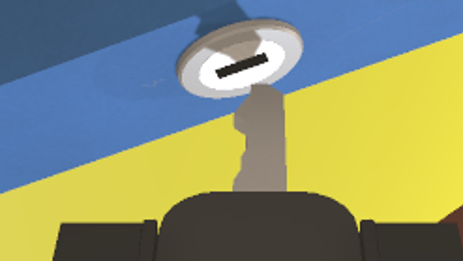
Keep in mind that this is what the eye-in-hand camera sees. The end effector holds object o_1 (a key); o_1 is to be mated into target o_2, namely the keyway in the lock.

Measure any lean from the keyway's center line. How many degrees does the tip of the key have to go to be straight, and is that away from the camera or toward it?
31°, toward the camera

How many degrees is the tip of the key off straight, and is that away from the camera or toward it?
31°, away from the camera

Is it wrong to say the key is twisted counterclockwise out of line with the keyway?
Yes

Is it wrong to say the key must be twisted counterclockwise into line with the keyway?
No

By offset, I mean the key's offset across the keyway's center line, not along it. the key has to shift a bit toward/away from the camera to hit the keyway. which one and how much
toward, 1.7 mm

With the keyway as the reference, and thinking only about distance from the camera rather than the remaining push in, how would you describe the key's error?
Further from the camera than the target

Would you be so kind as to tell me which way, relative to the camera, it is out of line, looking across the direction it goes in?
Away from the camera

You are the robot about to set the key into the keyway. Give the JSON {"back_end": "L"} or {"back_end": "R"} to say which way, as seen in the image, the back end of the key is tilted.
{"back_end": "L"}

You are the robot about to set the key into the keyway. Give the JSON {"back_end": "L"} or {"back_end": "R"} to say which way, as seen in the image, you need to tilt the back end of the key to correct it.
{"back_end": "R"}

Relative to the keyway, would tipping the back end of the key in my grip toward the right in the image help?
Yes

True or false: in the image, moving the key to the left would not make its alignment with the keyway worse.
True

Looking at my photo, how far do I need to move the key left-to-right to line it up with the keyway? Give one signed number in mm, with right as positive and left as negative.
-1.4 mm

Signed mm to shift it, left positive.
1.4 mm
